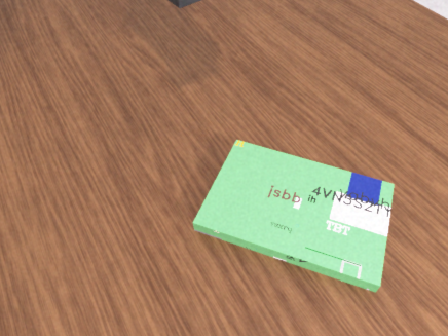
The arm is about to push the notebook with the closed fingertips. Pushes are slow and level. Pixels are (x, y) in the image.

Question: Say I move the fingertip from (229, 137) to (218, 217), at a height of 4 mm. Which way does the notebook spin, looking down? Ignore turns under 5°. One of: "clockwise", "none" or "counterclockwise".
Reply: counterclockwise
